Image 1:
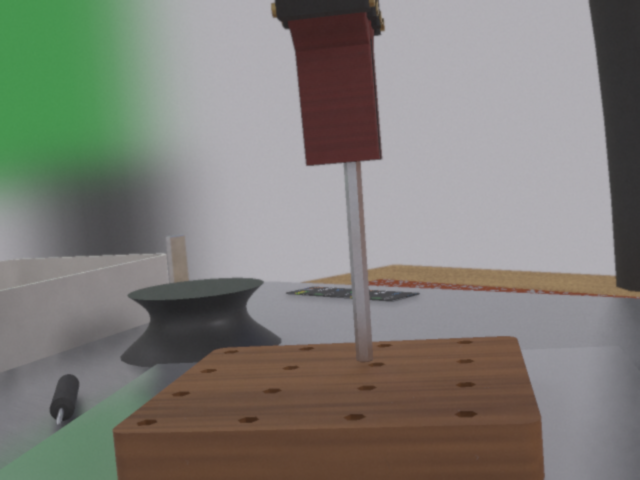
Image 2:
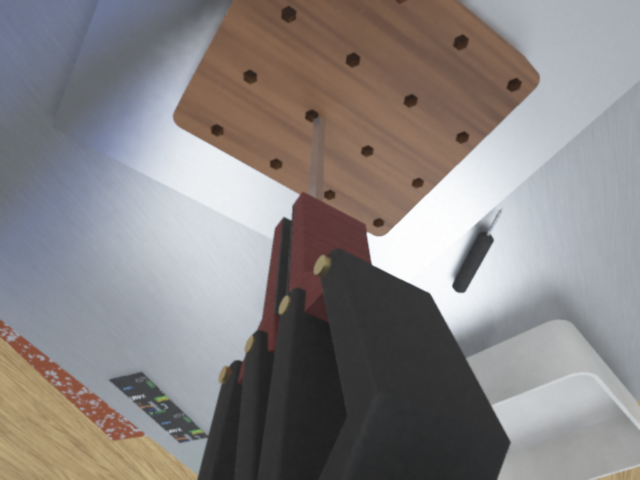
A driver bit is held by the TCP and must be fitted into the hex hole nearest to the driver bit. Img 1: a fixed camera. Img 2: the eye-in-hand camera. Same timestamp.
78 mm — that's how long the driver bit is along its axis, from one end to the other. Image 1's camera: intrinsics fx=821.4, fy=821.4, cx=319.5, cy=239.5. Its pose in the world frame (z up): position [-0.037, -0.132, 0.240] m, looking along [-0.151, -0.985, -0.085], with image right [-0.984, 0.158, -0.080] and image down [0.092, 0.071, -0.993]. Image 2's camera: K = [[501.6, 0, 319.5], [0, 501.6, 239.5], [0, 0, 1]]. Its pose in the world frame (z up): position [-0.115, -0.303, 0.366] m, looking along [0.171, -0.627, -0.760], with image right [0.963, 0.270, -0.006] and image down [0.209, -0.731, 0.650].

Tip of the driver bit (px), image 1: [364, 360]
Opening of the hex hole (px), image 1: [376, 364]
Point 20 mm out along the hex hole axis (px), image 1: [372, 305]
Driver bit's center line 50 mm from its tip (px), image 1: [355, 212]
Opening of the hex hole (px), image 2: [311, 116]
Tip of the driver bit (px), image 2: [319, 122]
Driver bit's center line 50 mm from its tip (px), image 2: [315, 192]
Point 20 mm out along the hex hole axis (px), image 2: [310, 140]
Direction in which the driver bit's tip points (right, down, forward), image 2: [0.02, -0.66, 0.75]
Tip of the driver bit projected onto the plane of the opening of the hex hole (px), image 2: [319, 120]
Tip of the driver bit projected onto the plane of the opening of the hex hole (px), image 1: [365, 365]

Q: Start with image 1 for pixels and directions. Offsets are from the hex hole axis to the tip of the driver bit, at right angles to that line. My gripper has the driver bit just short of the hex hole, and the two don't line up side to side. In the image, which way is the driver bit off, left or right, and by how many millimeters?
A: Left, 3.8 mm

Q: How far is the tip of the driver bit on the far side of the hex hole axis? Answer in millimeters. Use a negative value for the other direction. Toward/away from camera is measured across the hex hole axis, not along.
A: +0.4
